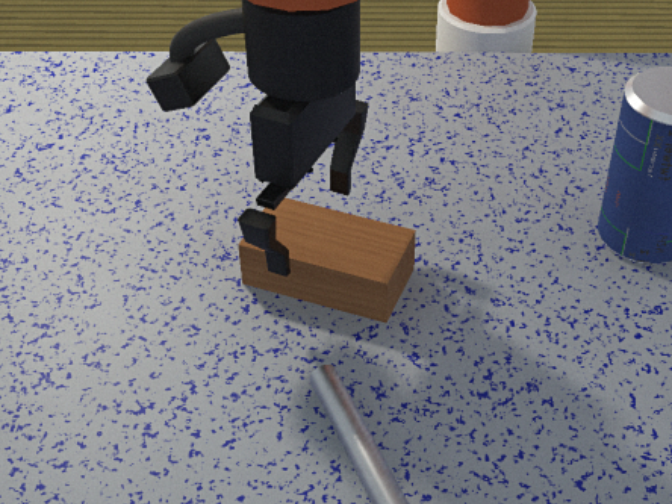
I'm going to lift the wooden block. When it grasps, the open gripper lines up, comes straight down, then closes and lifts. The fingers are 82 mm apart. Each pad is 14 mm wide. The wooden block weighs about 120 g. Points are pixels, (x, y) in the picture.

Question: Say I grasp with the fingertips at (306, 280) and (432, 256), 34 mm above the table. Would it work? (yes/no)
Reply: no
